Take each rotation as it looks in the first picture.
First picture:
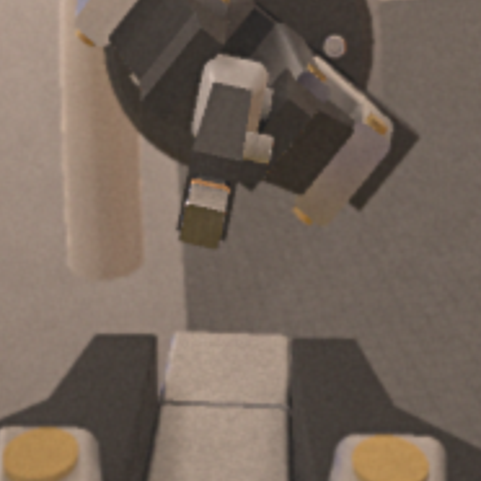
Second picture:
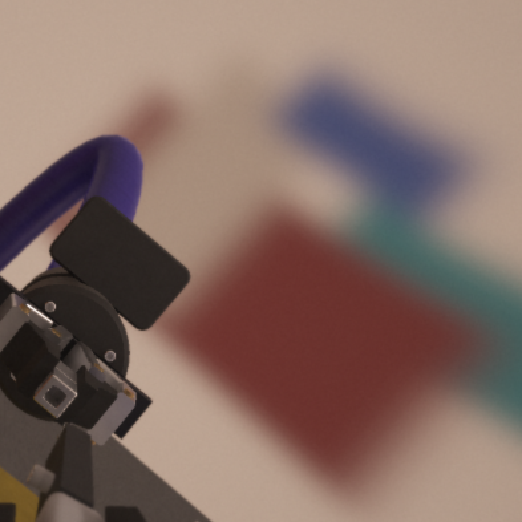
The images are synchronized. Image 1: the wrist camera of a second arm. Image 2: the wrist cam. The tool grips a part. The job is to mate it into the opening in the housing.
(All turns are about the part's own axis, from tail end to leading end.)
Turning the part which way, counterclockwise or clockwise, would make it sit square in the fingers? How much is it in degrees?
clockwise, 27°
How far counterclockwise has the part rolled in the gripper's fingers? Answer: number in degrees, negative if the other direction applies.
27
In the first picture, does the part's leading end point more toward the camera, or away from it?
toward
